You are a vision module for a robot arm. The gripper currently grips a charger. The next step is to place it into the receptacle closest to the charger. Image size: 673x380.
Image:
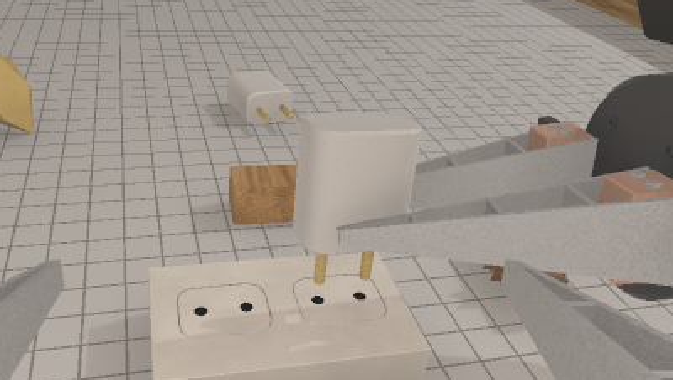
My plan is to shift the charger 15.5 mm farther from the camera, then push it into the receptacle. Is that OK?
Not yet. Tilt the charger's tail end 2° right and 11° closer to the camera, pivoting on its tip. Twist it 4° clockwise, as seen from its tail end. Then make that move, and guide it straight in.

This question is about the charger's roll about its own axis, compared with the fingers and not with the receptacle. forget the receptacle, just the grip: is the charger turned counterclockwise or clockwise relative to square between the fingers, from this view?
counterclockwise

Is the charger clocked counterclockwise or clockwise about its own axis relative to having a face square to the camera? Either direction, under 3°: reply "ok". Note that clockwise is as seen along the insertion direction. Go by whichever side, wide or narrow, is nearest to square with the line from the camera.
Counterclockwise
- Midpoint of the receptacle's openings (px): [338, 298]
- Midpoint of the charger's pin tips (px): [342, 280]
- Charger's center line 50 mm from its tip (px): [357, 155]
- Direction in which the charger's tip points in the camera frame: [-0.06, 0.89, 0.45]
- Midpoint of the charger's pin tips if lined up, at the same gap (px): [346, 256]
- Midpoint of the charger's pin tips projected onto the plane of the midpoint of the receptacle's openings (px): [334, 322]
